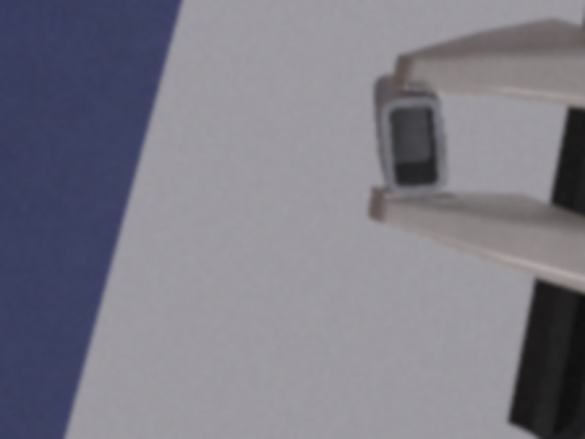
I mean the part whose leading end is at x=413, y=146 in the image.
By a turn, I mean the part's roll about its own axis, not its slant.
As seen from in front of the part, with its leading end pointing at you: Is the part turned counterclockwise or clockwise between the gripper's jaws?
counterclockwise
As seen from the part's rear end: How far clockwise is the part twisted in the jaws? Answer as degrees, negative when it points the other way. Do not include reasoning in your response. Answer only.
15
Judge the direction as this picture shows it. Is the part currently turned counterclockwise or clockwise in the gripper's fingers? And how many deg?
counterclockwise, 15°
